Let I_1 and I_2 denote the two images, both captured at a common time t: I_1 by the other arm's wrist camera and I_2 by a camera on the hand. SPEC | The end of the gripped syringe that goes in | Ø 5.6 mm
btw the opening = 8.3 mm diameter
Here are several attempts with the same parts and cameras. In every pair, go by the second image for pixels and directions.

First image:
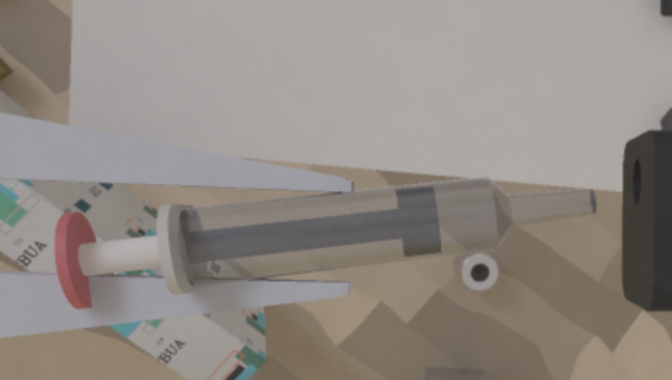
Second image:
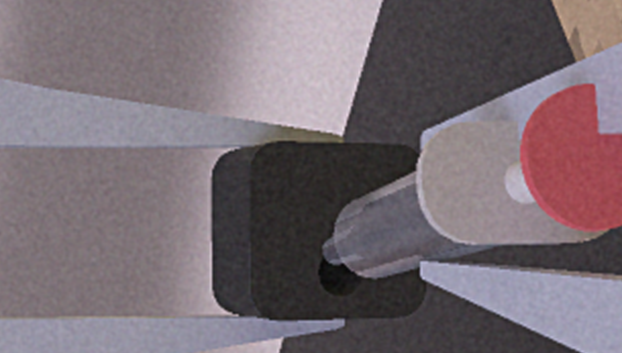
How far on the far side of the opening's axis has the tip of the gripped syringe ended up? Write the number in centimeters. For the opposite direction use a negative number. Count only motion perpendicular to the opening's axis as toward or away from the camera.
-0.48
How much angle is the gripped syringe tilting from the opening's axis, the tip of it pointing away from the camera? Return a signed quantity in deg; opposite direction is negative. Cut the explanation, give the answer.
6
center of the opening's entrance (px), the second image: [340, 272]
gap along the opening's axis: 0.84 cm

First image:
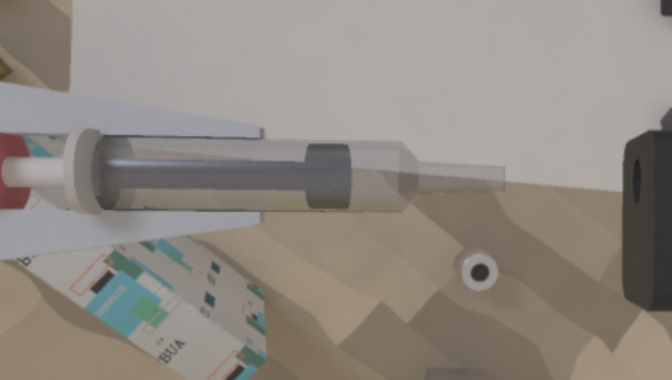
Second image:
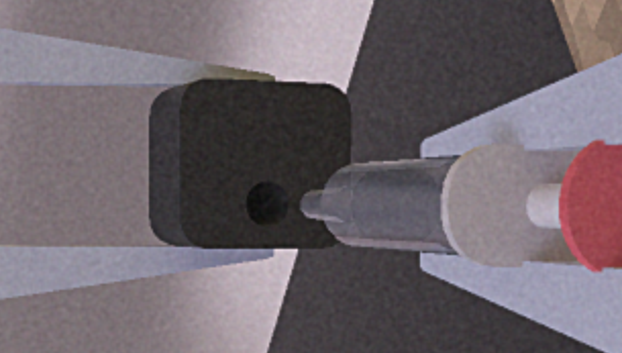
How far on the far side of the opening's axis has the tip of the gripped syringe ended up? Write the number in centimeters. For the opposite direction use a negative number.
-0.10
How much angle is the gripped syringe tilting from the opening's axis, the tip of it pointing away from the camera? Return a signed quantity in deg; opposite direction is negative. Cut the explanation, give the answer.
0
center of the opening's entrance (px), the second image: [267, 204]
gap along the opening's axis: 2.35 cm

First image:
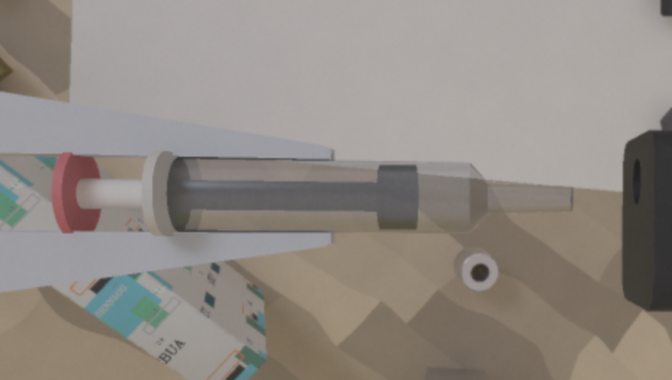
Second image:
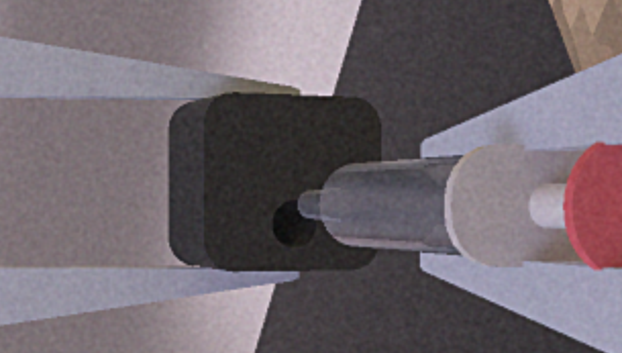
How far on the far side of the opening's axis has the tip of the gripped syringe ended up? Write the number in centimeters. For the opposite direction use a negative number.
-0.23
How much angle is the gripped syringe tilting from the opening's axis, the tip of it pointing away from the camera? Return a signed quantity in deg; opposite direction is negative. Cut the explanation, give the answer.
0
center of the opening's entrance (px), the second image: [294, 224]
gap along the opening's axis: 1.18 cm

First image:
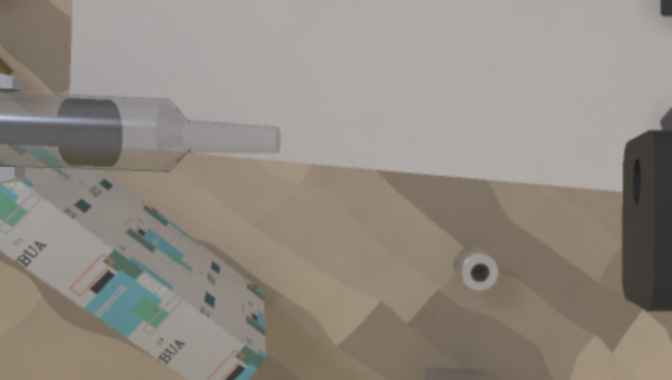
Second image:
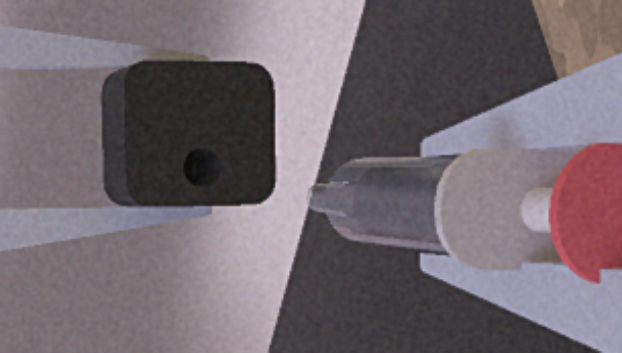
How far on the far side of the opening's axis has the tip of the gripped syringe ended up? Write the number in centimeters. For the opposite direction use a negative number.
0.00
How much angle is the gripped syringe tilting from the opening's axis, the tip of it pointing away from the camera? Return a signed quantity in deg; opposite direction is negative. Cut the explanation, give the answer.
1
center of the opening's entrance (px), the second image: [202, 167]
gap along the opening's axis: 6.17 cm

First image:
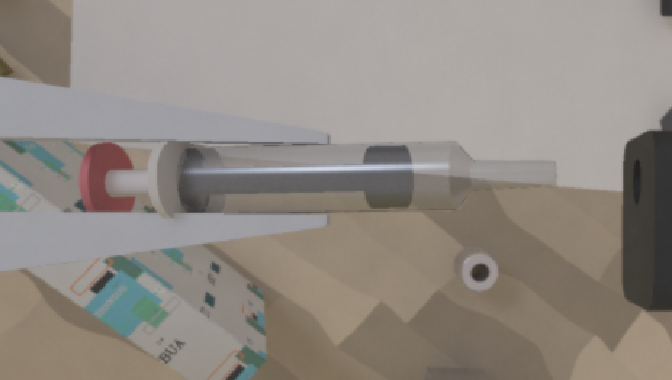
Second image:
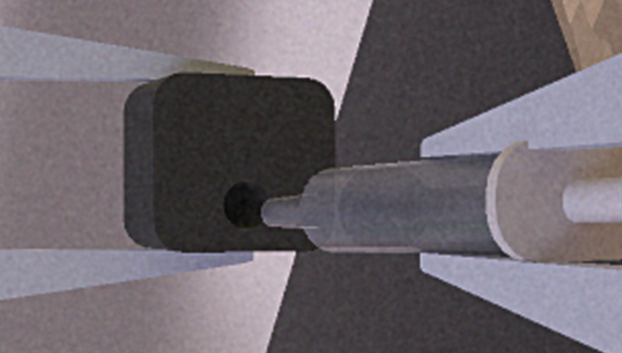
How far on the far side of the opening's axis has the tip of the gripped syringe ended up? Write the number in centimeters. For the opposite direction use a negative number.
-0.07
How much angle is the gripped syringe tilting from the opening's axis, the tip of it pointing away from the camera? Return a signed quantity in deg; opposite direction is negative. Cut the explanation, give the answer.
-10
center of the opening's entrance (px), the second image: [246, 205]
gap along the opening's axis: 1.46 cm

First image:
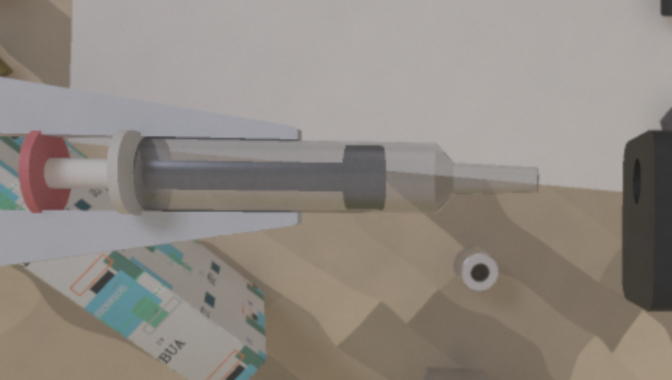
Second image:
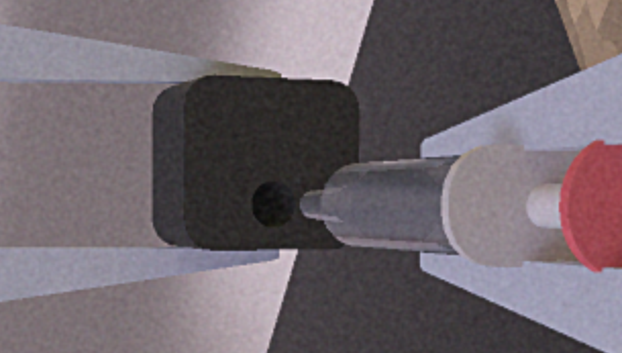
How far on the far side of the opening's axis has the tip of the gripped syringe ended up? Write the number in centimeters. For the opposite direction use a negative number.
0.00
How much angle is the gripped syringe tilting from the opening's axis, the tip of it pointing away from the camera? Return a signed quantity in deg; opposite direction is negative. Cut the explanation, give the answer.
0
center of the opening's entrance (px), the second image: [273, 204]
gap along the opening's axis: 1.76 cm
